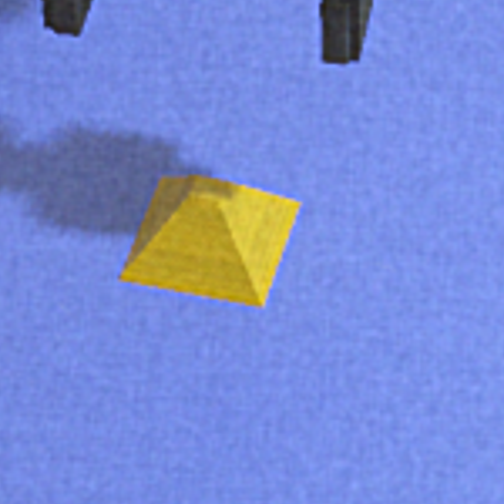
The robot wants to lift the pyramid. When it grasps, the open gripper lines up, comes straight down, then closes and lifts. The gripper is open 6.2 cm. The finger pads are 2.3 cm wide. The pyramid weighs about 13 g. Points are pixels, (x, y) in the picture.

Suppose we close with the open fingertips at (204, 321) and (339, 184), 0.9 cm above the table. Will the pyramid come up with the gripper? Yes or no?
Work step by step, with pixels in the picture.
Way in: clear.
The fingers overlap it by 0.7 cm from their tips.
They meet a corner or a slope.
That's too steep for friction to hold.
Answer: No
